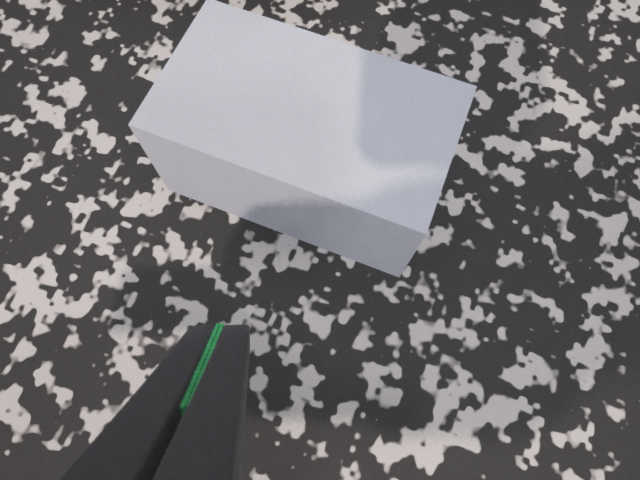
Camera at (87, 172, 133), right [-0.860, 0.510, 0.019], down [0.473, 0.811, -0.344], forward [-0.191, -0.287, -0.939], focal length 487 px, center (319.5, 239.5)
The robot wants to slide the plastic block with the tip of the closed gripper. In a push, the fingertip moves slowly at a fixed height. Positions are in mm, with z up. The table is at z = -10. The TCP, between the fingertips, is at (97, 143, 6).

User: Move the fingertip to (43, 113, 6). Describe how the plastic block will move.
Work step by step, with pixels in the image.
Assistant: The push goes from (221, 333) to (338, 153).
In the image, it goes mostly up.
The center of mass is at (307, 143). Projected to the push's height, it's at (307, 148).
The push's line passes right of the center of mass.
Pushing up, right of the center of mass, turns it counterclockwise.
Answer: It slides, and turns counterclockwise by about 30° (seen from above).
